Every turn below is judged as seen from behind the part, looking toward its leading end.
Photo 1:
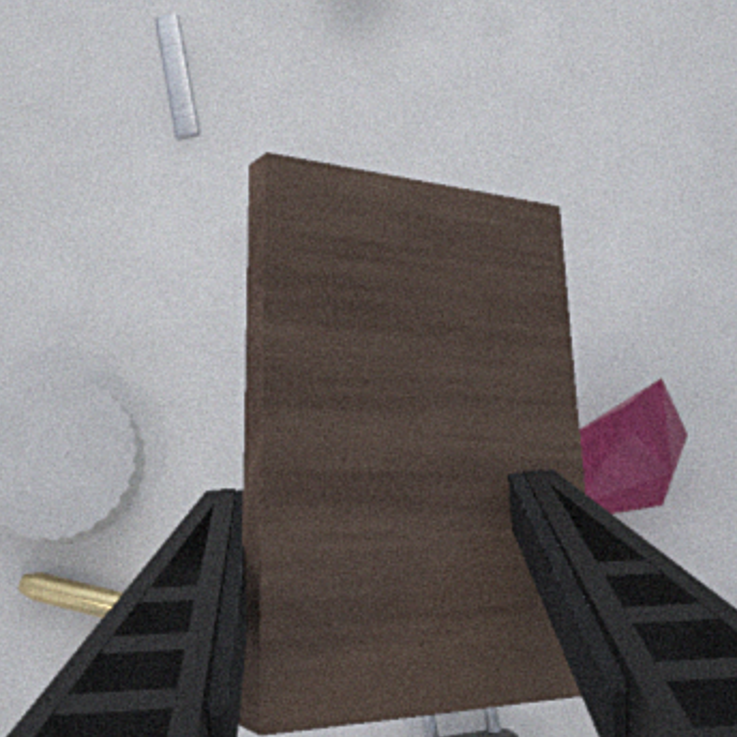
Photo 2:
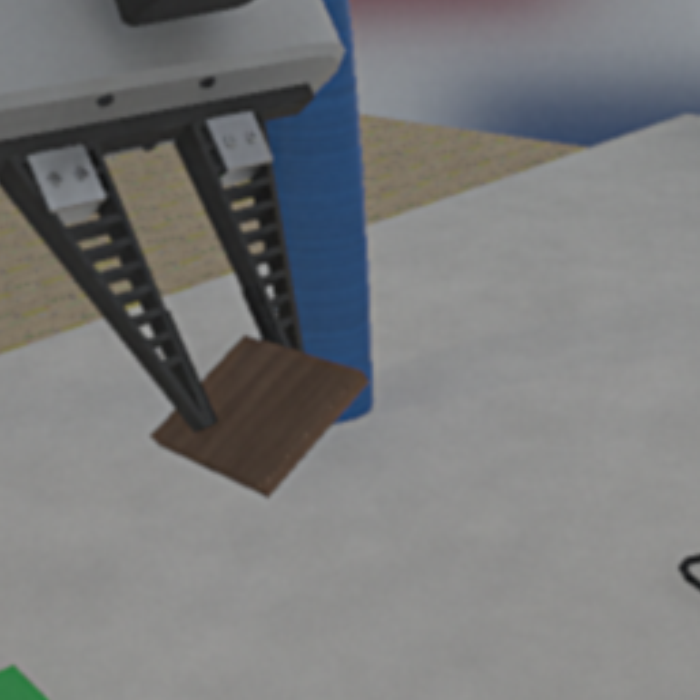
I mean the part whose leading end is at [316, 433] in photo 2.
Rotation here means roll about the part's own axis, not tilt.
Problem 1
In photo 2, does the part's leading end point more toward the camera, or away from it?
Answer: toward
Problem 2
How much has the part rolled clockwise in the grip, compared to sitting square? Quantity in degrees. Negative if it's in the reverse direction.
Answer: 29.8
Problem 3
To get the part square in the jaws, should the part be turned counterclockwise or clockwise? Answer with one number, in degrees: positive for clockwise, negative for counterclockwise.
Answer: -29.8
